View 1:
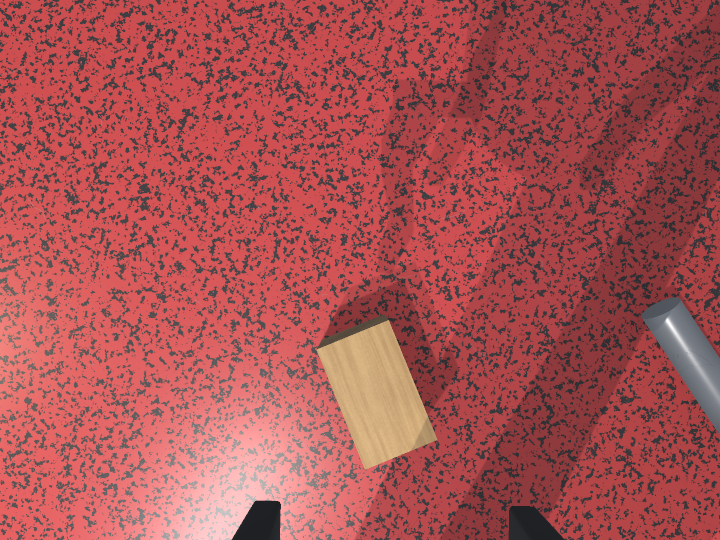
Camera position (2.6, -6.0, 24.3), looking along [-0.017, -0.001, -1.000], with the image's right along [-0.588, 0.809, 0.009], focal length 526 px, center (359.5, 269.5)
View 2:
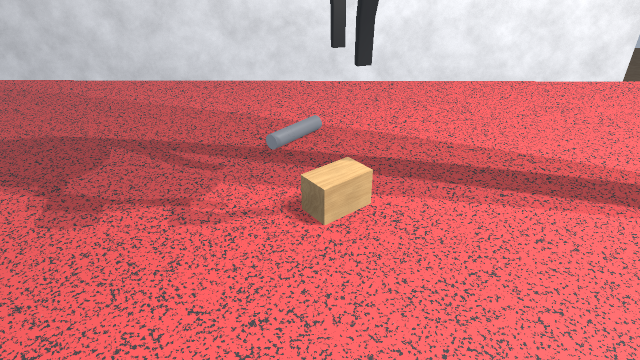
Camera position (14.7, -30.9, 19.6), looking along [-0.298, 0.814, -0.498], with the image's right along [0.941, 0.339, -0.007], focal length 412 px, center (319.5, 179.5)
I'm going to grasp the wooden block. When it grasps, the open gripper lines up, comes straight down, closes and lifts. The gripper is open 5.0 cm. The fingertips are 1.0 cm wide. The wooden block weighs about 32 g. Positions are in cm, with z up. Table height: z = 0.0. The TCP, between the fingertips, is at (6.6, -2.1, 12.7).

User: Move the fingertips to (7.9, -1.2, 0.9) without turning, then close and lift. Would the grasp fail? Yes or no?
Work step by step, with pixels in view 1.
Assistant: Open fingertips: (317, 436) and (430, 438)
Their height above the table: 0.9 cm
Way in: clear.
The fingers overlap it by 2.4 cm from their tips.
They meet a corner or a slope.
That's too steep for friction to hold.
Answer: Yes
